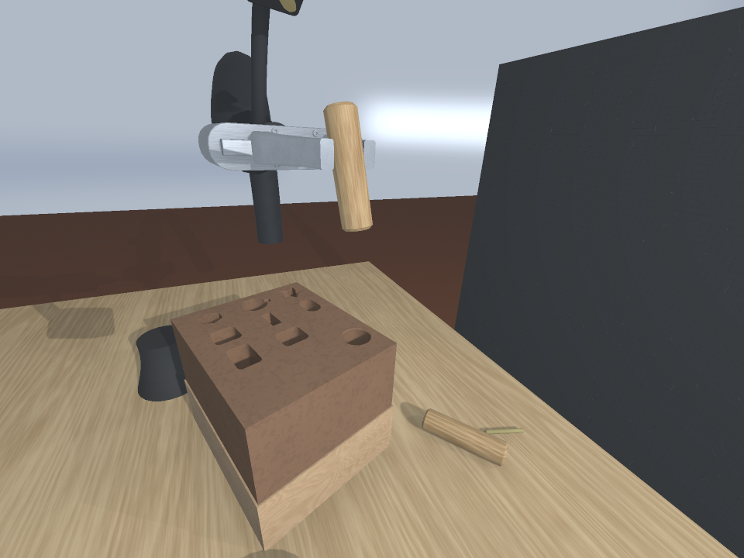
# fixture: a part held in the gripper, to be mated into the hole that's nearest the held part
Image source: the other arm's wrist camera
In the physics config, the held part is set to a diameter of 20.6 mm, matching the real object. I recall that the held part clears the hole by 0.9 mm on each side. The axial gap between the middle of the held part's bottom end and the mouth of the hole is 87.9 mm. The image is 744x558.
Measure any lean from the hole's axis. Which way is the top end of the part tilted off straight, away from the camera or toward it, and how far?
Away from the camera, 7 degrees

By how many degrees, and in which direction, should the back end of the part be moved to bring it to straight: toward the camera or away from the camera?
7°, toward the camera

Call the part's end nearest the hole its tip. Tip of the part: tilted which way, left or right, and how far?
9° to the right

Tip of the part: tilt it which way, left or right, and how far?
9° to the left

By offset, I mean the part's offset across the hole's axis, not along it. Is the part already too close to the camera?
Yes

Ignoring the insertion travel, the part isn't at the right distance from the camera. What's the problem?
It's too close to the camera.

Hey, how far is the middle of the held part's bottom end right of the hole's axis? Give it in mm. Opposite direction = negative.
-1
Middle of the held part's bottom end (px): (357, 229)
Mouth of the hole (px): (356, 336)
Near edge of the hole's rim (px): (356, 344)
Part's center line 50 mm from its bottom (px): (346, 148)
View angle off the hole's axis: 56 deg
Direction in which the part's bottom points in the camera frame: [0.13, 0.95, 0.30]
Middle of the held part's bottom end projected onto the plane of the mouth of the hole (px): (355, 339)
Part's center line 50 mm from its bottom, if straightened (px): (359, 147)
